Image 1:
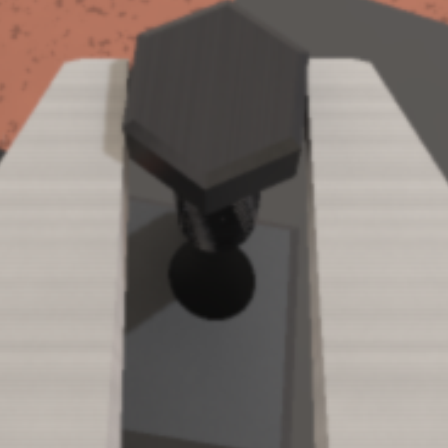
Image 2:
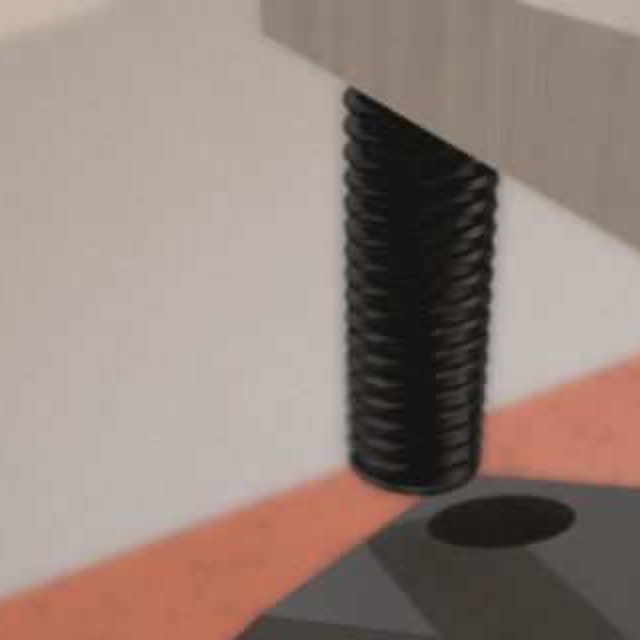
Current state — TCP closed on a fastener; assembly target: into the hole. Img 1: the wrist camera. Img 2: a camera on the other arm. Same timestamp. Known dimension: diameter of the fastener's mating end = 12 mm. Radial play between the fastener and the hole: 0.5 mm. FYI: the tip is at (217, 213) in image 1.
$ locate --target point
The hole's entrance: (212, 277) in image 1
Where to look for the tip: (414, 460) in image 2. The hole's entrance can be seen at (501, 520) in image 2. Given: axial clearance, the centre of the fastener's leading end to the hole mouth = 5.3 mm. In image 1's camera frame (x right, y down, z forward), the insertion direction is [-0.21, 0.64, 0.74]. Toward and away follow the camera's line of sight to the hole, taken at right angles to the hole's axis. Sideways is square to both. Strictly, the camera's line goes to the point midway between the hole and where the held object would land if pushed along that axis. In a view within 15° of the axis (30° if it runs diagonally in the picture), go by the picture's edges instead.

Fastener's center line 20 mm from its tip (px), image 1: (217, 170)
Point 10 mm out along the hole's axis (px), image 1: (227, 246)
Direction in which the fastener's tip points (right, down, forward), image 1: [0.00, 0.47, 0.88]
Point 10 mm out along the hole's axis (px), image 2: (492, 409)
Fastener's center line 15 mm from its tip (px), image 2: (418, 303)
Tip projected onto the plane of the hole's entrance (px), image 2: (420, 517)
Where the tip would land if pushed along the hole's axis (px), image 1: (209, 230)
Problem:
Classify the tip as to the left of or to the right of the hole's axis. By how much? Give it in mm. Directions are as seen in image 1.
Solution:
3 mm left
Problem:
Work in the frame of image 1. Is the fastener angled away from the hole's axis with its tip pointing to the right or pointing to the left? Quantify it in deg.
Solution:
6° right
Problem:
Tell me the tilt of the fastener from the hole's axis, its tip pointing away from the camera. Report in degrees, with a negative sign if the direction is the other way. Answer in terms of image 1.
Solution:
16
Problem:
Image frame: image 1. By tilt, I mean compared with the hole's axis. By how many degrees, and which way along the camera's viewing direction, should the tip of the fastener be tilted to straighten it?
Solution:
16° toward the camera
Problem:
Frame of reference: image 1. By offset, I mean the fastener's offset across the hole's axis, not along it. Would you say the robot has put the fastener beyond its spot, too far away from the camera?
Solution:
Yes
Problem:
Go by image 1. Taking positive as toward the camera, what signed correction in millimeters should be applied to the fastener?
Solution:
+7 mm
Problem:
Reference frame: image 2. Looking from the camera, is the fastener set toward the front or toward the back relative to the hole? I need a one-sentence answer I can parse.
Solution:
It is set toward the back.
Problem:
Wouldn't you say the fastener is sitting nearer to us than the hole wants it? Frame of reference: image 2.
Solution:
No
